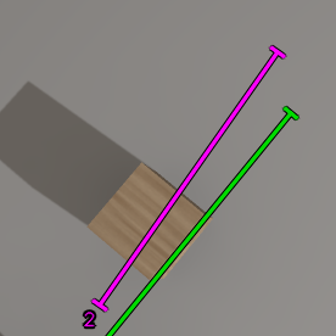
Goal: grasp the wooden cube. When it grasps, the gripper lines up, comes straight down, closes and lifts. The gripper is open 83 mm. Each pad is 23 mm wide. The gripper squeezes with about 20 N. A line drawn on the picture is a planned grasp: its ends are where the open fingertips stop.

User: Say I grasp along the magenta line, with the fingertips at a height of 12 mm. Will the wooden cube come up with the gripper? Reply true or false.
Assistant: true
